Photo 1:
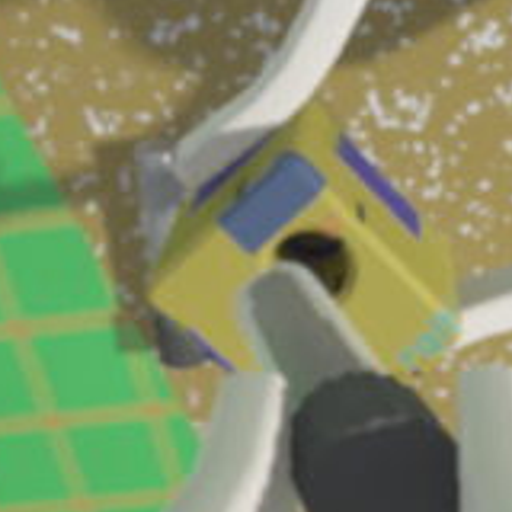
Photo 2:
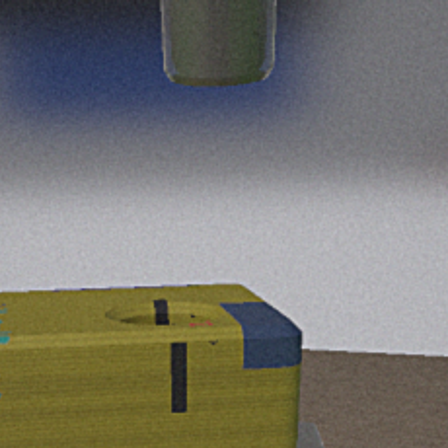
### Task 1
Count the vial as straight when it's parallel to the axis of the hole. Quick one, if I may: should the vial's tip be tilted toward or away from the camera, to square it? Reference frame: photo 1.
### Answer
Toward

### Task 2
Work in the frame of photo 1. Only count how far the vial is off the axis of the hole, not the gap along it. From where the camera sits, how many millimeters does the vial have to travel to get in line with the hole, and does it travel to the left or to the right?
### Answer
3.5 mm, to the right

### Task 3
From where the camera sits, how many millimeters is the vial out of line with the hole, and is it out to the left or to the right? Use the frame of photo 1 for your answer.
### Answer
3.5 mm, to the left

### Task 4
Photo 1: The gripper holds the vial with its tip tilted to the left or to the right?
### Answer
The tip is tilted to the left.

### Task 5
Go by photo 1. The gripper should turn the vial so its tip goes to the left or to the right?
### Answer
So the tip goes to the right.

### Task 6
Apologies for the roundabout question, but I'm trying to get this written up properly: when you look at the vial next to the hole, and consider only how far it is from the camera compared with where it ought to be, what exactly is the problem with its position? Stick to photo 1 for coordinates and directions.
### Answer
It's too close to the camera
